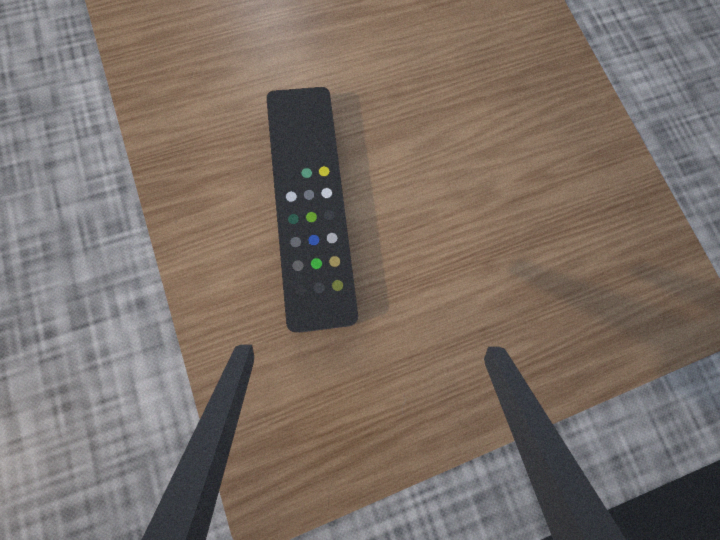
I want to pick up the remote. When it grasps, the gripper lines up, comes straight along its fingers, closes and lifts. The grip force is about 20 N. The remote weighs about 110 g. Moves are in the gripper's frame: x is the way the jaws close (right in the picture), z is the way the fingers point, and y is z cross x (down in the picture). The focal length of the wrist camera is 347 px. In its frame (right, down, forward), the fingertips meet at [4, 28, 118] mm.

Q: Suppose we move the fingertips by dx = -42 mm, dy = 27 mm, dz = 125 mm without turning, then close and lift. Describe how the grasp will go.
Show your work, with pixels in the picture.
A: Open fingertips: [237, 237] and [355, 240]
Their height above the table: 13 mm
Way in: clear.
The fingers overlap it by 11 mm from their tips.
Width at the pads: 45 mm
Once gripped, the pads press on it head-on.
Weight: about 110 g
Center of mass: [310, 205]
The pads can hold that.
Answer: It's held firmly, and lifts cleanly.

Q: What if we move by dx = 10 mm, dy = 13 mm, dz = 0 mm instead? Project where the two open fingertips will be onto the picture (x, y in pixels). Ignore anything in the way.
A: [287, 377] and [505, 377]

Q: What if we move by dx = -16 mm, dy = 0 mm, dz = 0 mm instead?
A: [203, 350] and [439, 352]
